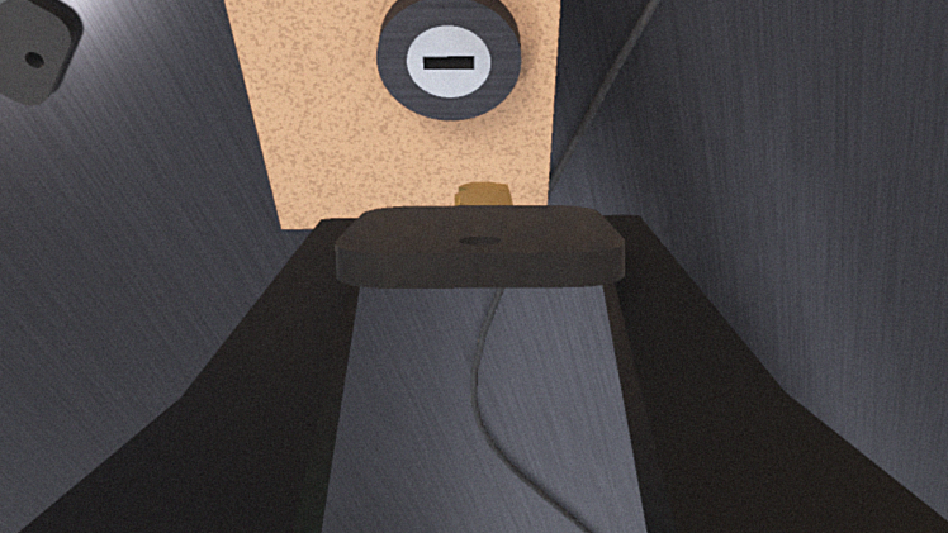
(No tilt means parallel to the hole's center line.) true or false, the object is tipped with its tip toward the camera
false

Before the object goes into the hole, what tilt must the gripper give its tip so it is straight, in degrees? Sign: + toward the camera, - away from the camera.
+34°

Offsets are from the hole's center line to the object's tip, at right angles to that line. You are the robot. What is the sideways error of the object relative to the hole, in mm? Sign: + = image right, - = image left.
+6 mm

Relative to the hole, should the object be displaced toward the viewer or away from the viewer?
Toward the viewer

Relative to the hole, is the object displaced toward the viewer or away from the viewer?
Away from the viewer

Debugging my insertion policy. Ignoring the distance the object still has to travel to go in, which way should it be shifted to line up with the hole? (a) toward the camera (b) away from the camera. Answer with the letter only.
a
